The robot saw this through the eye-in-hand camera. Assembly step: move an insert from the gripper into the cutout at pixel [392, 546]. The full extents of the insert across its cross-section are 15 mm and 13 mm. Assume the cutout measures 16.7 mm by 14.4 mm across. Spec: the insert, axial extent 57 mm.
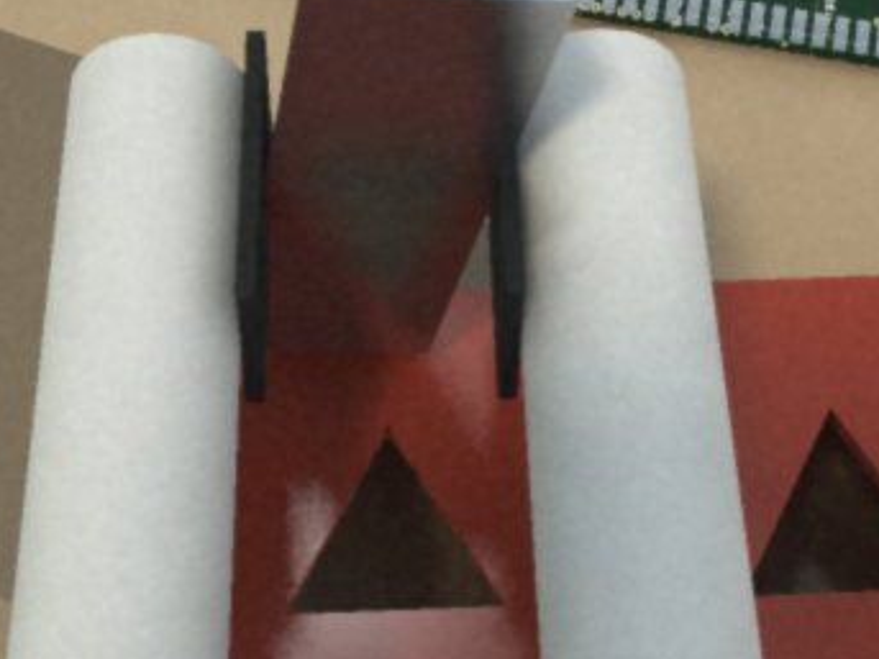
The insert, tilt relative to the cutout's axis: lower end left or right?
Left

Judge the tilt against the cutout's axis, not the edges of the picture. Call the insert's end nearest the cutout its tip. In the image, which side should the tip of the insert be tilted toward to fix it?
Right

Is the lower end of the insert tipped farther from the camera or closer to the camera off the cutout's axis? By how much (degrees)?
0.0°

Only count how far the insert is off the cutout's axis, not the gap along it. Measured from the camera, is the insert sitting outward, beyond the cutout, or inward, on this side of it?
Outward

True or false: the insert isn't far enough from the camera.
False
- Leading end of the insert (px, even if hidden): (330, 301)
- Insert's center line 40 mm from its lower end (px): (398, 64)
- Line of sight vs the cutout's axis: 14.5°
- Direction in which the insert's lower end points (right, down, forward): [-0.14, 0.41, 0.90]

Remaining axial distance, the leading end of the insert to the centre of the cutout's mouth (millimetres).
Hard to tell when looking along the axis: about 0 to 12 mm. A side view would settle it.
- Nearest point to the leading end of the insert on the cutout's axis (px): (392, 538)
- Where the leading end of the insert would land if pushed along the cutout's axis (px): (331, 312)
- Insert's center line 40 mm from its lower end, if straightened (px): (313, 64)
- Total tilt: 7.4°
